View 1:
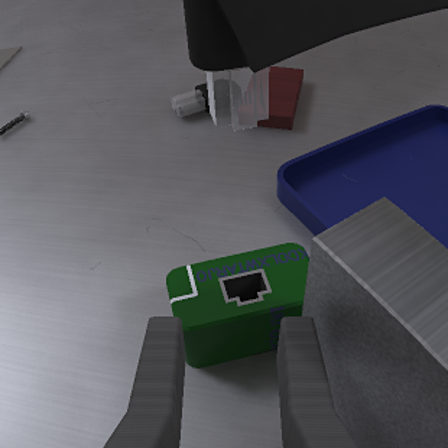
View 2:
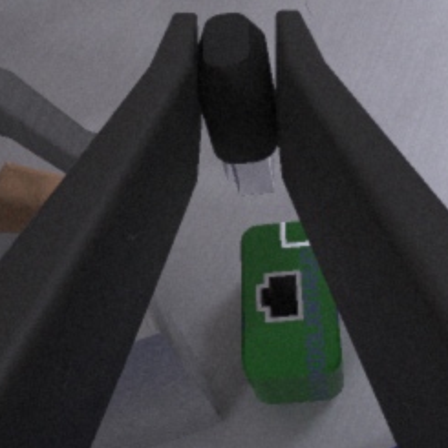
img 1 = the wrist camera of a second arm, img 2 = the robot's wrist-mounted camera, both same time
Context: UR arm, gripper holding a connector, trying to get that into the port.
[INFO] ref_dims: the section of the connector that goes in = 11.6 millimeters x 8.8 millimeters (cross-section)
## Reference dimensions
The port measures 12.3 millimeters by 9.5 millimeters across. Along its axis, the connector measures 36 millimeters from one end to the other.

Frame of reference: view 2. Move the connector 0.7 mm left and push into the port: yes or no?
Yes. It's already straight, so go ahead.
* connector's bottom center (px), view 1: (238, 115)
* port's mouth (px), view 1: (244, 285)
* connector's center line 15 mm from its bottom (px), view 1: (236, 56)
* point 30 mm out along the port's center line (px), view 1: (242, 217)
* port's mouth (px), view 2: (283, 296)
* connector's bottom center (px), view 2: (256, 169)
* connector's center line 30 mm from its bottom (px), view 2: (232, 66)
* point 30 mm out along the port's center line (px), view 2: (270, 244)
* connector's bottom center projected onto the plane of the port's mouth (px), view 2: (286, 296)
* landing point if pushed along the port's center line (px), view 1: (245, 283)
